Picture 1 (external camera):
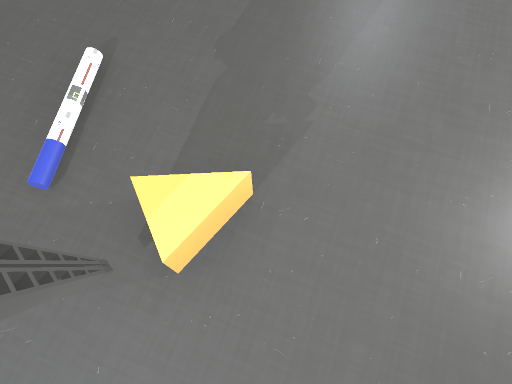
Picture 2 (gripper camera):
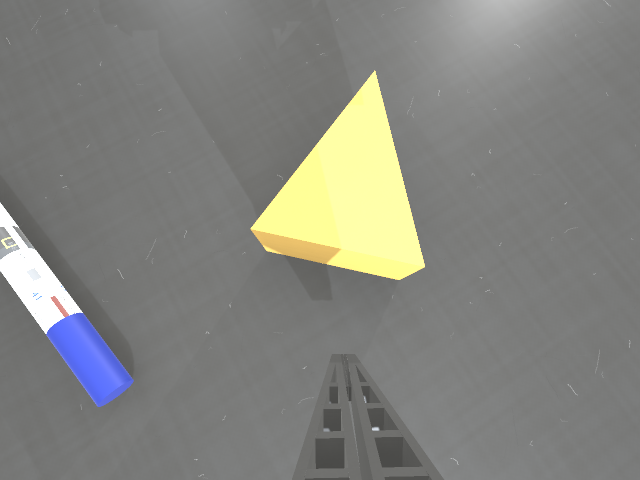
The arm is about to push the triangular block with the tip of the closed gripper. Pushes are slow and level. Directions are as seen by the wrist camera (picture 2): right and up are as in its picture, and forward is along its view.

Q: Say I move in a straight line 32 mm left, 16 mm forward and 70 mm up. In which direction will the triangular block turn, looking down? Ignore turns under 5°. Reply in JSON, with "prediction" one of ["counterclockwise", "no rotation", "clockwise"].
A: {"prediction": "clockwise"}

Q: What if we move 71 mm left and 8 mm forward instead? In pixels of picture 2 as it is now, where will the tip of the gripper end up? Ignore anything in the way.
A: (182, 354)

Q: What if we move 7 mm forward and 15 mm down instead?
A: (342, 388)

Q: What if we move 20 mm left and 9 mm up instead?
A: (297, 338)

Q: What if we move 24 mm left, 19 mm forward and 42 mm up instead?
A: (290, 258)
